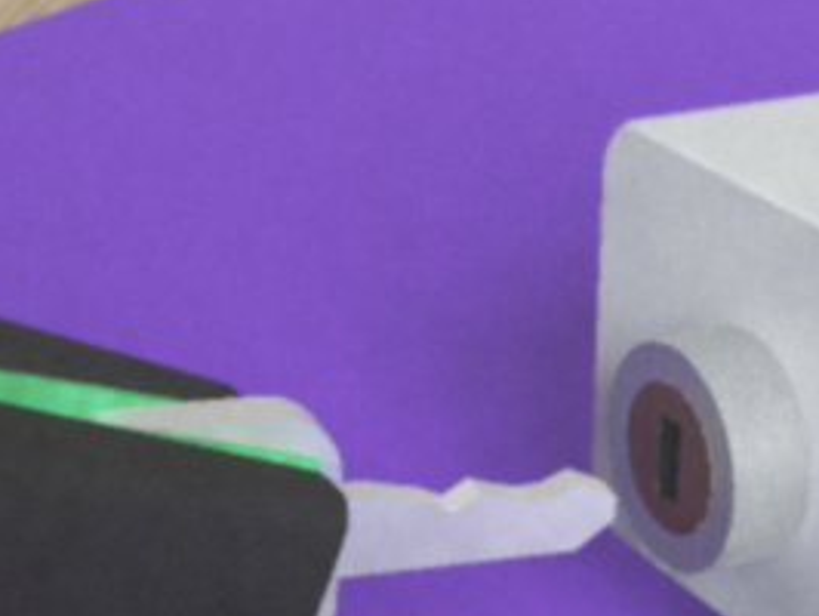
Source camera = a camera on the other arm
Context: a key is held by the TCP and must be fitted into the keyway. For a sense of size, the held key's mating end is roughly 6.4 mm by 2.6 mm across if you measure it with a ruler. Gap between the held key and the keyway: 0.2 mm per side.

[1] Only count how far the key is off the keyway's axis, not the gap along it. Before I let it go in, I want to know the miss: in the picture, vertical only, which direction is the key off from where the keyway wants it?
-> Down
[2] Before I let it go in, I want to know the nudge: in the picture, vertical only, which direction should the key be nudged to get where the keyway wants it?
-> Up
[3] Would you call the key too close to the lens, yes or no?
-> Yes
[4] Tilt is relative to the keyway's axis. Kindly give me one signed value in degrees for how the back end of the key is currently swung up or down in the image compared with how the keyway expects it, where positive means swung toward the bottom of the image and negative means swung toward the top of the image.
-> -6°
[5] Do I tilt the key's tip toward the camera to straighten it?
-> No.
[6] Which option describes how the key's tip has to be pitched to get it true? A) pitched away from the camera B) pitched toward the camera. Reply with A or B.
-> A
